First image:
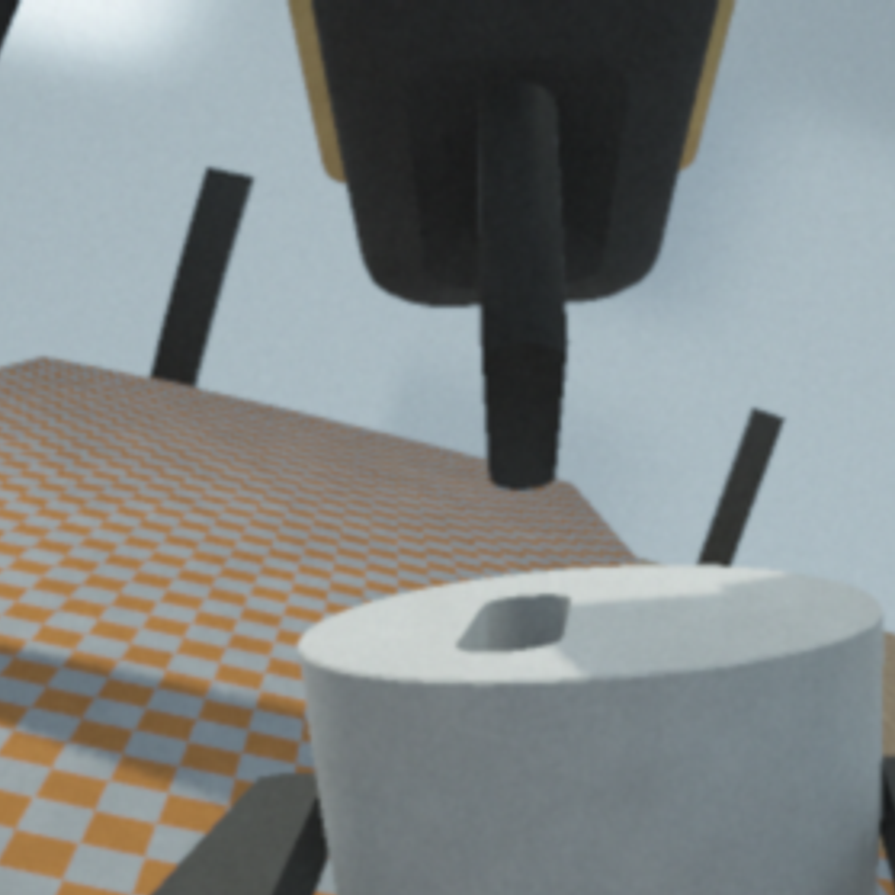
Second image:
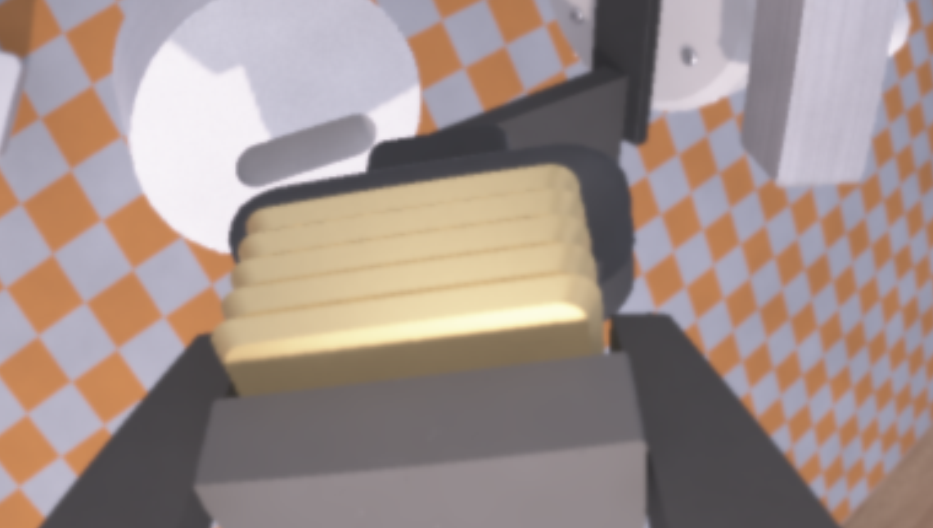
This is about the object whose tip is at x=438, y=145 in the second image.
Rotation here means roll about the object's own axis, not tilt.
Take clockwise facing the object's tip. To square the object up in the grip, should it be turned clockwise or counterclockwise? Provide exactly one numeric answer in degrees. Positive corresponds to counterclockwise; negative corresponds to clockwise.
+7
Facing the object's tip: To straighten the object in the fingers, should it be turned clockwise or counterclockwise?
Counterclockwise
